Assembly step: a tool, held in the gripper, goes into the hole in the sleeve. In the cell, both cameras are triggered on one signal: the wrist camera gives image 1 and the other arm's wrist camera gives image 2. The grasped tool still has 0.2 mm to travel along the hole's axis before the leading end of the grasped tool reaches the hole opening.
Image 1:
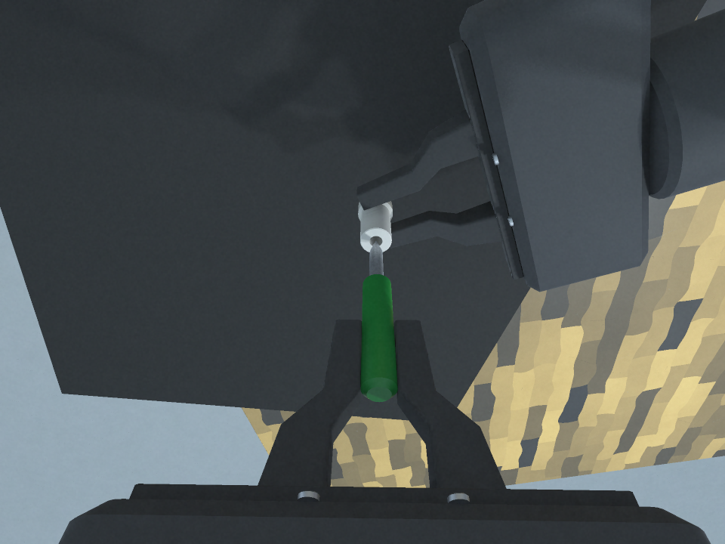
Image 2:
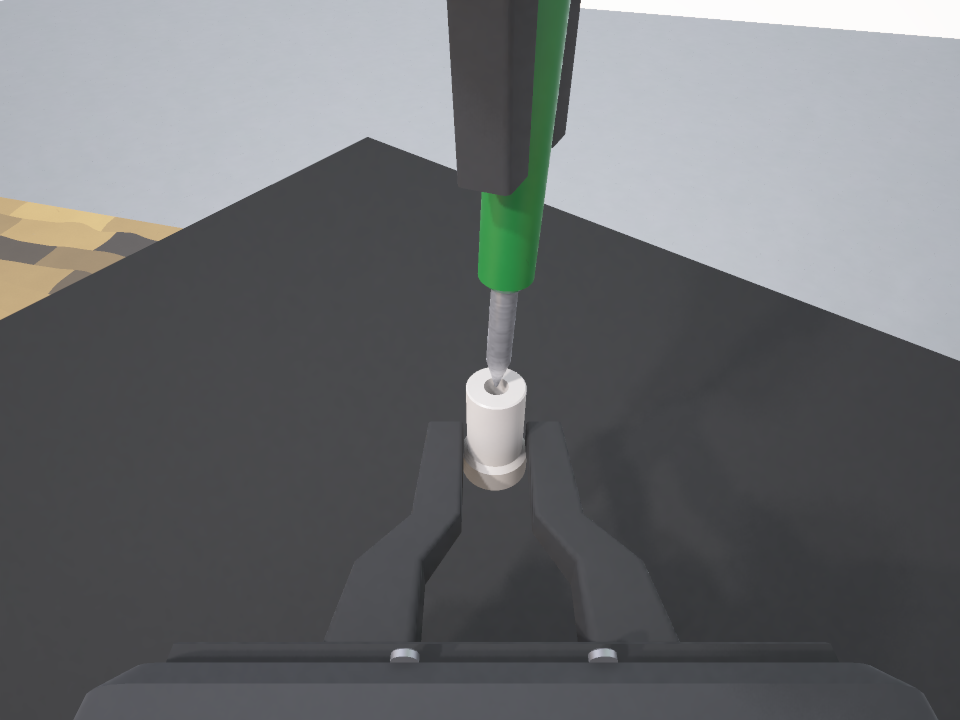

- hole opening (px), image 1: x=375, y=241
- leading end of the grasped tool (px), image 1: x=375, y=241
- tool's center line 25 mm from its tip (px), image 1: x=376, y=273
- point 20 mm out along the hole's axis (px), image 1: x=376, y=267
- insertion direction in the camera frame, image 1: [0.01, -0.65, 0.76]
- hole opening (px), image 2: x=496, y=386
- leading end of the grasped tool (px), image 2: x=496, y=385
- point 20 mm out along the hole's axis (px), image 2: x=498, y=323
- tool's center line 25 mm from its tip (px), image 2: x=503, y=305
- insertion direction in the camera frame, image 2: [0.00, 0.75, 0.66]
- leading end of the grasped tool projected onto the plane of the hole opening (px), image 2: x=496, y=386
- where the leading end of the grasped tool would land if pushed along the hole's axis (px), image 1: x=375, y=241

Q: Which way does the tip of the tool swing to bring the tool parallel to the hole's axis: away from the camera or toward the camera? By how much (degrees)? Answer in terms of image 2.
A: 1.0° toward

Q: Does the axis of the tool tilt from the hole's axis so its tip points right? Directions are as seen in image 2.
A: no

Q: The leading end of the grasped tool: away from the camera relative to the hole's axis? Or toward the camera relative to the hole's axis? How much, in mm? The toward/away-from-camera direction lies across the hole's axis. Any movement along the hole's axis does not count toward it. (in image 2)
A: 0.0 mm

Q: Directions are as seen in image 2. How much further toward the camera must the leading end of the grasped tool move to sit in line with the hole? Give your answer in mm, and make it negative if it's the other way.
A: 0.0
